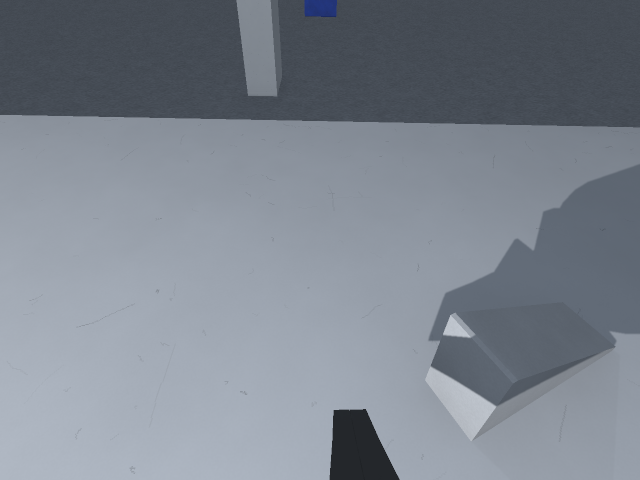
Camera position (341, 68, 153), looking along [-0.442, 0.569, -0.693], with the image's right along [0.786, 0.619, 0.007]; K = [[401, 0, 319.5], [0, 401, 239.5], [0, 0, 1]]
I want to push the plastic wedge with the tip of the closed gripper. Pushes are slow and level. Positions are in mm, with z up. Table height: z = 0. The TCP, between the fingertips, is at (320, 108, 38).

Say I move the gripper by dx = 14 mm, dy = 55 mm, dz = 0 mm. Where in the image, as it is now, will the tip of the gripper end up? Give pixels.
(476, 323)

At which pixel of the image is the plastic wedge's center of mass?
(513, 357)

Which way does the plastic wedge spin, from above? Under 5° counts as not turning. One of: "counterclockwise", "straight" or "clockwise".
clockwise
